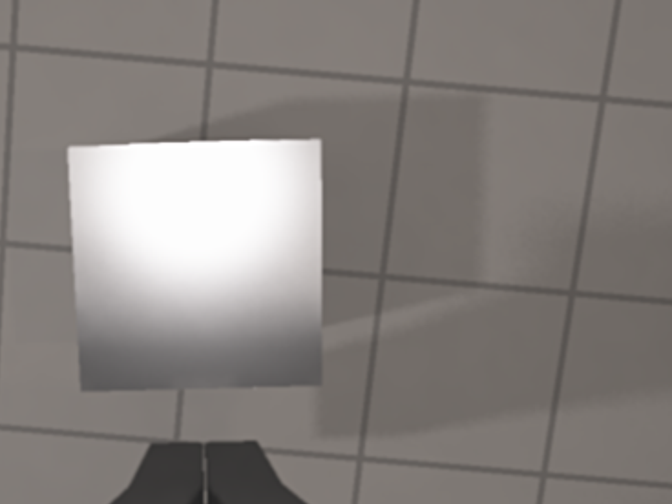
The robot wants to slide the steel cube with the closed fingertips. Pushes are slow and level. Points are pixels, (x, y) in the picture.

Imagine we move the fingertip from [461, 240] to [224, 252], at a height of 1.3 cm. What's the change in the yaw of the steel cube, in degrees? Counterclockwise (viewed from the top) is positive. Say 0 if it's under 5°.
0

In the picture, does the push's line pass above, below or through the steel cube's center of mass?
Through it

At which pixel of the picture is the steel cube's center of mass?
[197, 255]

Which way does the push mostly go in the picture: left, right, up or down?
left
